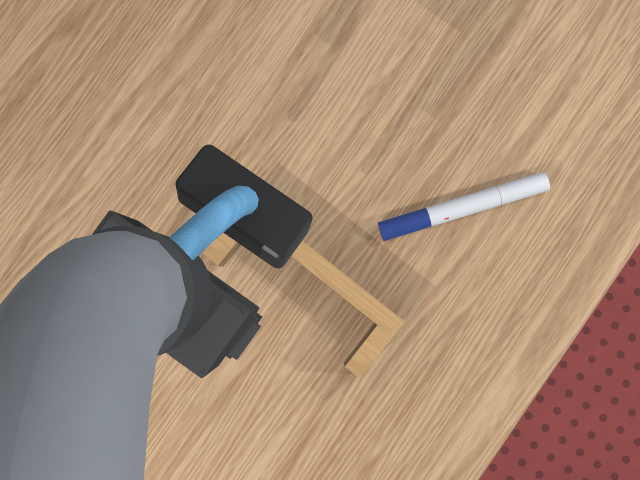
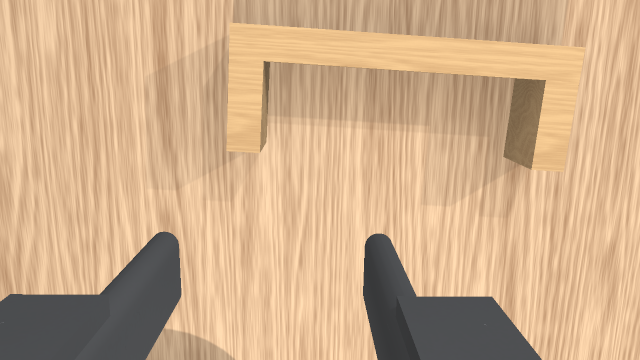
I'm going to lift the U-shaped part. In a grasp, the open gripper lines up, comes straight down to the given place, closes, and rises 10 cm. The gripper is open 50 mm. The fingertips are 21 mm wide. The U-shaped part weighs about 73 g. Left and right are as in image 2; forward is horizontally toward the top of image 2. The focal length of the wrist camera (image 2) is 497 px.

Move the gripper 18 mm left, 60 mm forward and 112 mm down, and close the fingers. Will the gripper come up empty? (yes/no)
yes

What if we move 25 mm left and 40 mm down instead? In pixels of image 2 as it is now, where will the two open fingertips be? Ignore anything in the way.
(139, 223) and (282, 224)
